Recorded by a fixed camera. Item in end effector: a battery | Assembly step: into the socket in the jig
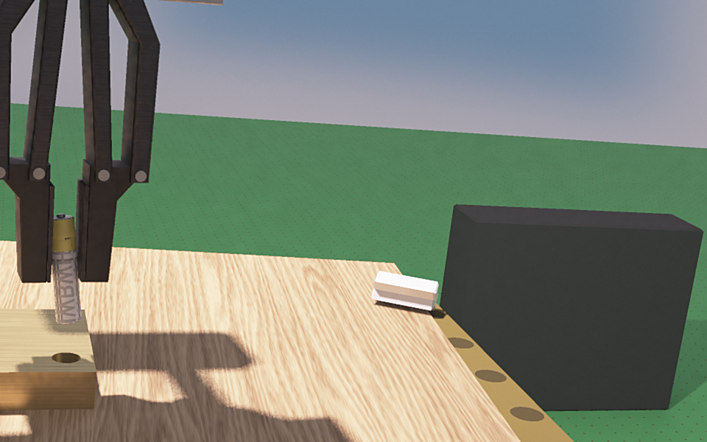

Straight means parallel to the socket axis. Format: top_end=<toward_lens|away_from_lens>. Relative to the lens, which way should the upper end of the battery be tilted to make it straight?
top_end=toward_lens
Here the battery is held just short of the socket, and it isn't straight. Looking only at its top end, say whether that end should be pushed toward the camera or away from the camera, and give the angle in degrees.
Toward the camera, 7°
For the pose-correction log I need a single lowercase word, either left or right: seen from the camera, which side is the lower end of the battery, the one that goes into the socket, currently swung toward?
right
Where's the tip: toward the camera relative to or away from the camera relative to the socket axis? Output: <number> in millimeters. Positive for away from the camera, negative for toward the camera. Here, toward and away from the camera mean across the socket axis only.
-0.1
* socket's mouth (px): [66, 357]
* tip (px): [69, 320]
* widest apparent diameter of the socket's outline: 29 px
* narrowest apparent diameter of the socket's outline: 11 px
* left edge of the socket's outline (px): [51, 357]
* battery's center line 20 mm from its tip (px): [65, 274]
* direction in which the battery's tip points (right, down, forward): [0.03, 0.98, 0.17]
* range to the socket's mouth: 50.9 cm
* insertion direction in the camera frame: [-0.11, 0.96, 0.25]
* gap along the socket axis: 16.7 mm
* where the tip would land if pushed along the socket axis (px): [66, 357]
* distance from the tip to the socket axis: 0.3 mm
